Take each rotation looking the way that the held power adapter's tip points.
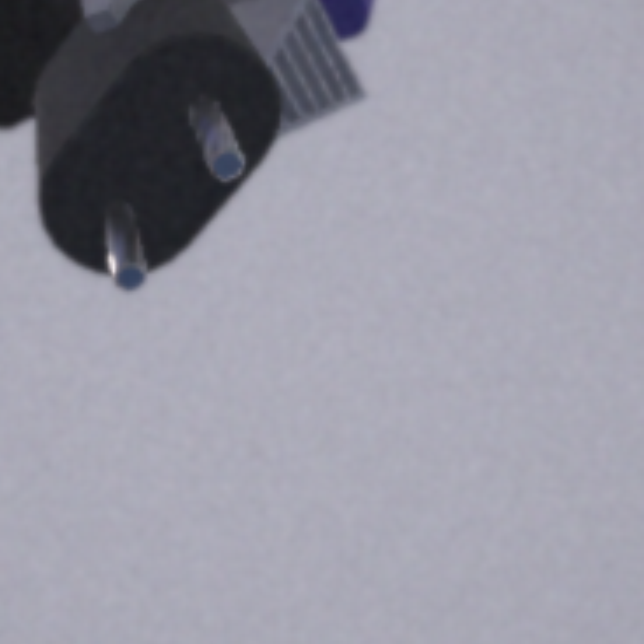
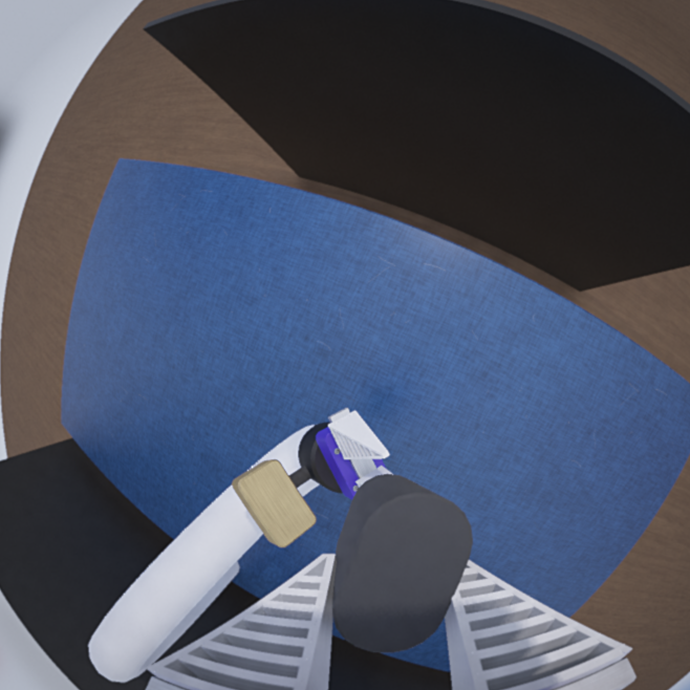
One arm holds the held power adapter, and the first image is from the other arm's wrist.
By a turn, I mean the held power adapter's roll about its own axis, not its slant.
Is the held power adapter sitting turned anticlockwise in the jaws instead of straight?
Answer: No
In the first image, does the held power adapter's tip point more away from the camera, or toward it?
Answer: Toward
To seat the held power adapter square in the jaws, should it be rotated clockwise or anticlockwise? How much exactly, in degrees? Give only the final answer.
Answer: 21 deg anticlockwise
